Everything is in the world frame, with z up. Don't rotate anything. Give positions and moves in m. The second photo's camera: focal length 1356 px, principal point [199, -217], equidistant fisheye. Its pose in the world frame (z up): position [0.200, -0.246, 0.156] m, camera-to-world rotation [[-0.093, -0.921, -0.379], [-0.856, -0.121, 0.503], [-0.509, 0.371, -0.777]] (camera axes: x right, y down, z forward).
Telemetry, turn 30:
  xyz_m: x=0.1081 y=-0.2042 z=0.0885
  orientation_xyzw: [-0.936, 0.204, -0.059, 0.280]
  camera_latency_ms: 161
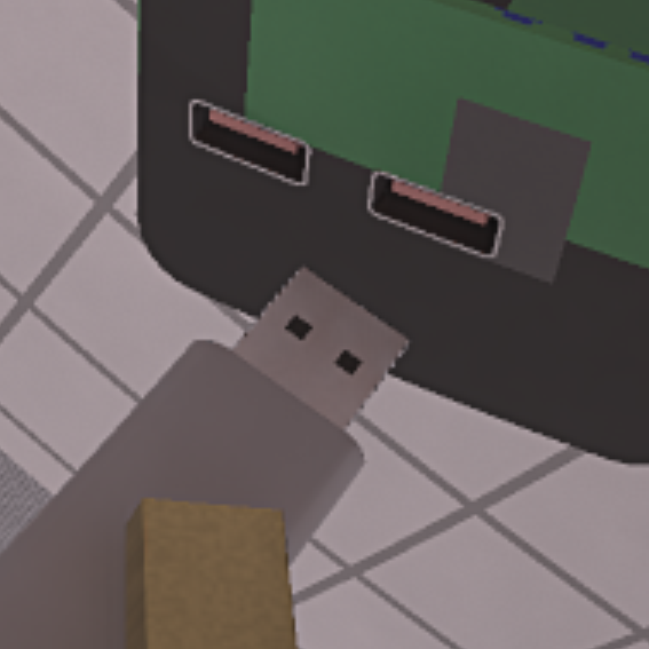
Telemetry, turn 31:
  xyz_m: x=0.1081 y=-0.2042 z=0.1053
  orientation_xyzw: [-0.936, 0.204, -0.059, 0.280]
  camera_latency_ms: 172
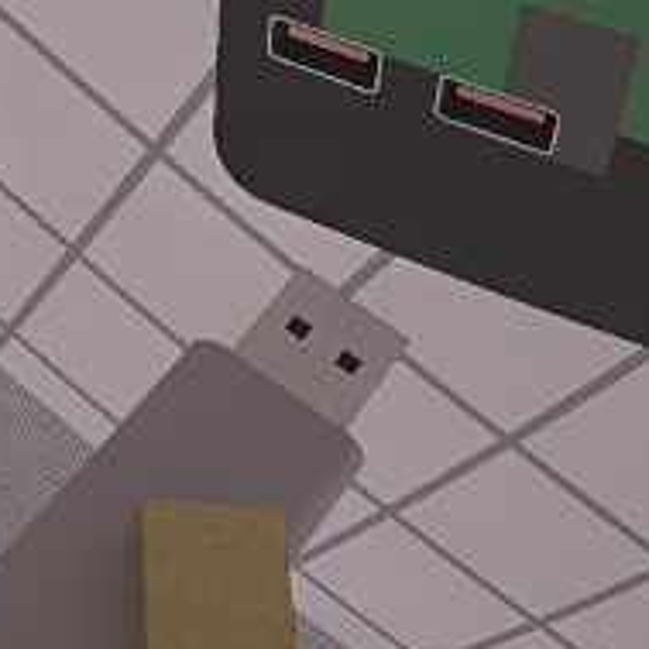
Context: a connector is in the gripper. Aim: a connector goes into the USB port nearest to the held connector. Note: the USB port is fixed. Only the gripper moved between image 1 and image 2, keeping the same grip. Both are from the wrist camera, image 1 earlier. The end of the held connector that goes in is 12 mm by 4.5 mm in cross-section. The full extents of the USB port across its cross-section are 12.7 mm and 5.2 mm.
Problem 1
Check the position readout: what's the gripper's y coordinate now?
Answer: -0.2042
